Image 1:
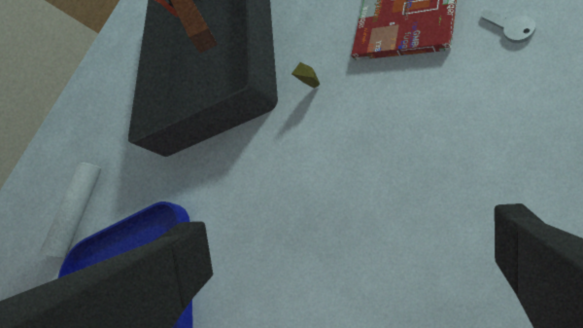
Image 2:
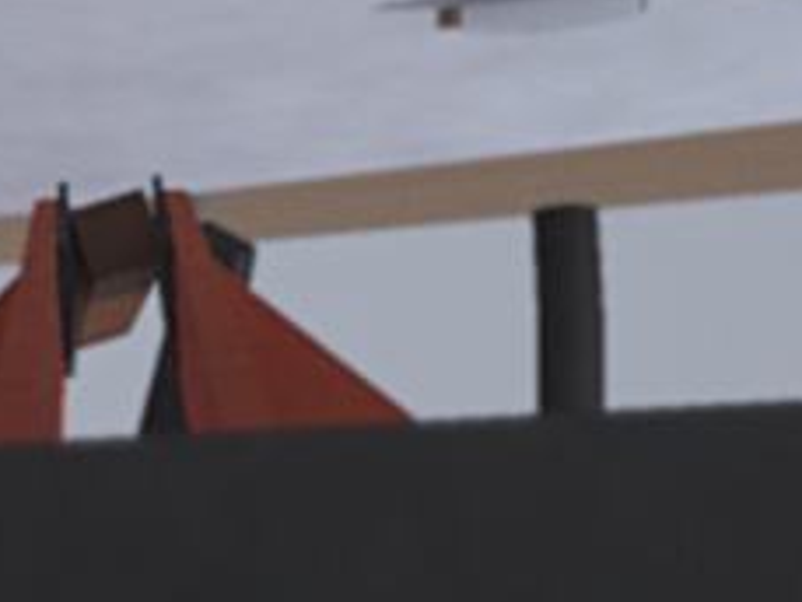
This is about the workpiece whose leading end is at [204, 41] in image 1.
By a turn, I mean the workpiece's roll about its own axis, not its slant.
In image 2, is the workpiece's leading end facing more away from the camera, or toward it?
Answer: Away
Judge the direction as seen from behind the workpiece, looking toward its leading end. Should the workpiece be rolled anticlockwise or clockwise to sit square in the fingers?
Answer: Clockwise
